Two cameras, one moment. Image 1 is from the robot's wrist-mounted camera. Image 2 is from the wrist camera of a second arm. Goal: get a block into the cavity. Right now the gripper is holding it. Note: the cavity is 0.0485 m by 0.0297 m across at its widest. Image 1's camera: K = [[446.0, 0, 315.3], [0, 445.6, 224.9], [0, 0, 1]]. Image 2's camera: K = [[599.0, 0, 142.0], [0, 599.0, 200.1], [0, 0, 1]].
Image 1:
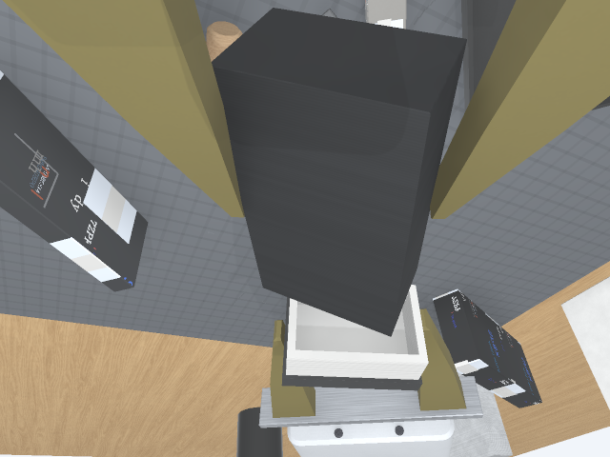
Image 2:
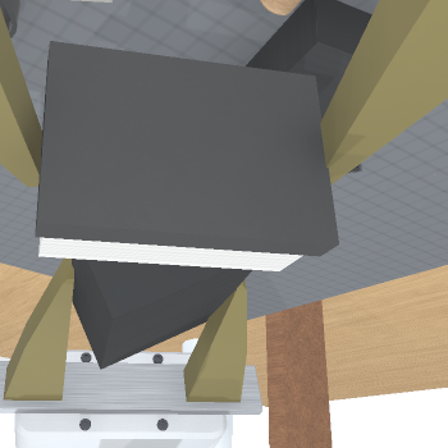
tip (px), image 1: [340, 278]
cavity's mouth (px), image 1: [355, 318]
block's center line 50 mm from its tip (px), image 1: [339, 177]
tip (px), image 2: [170, 237]
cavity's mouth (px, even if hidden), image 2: [162, 190]
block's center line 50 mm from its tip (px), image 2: [150, 287]
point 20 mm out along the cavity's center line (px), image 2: [144, 220]
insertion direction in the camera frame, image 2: [0.21, -0.39, -0.90]
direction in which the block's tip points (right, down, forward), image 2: [0.10, -0.41, -0.91]
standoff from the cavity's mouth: 29 mm
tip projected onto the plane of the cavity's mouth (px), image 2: [201, 196]
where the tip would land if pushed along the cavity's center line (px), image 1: [332, 319]

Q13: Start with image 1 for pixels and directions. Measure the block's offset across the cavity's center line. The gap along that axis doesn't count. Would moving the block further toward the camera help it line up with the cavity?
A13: No

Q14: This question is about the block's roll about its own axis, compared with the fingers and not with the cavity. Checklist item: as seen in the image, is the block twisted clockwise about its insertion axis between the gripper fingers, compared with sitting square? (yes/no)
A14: Yes

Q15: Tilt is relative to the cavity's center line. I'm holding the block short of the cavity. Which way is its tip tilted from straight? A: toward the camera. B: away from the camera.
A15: B

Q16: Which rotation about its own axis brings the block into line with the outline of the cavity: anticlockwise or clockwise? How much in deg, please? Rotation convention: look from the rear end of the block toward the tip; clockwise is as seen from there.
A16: anticlockwise, 24.3 deg

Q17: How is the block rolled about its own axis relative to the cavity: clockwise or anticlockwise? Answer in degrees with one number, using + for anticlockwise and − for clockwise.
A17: -24.3
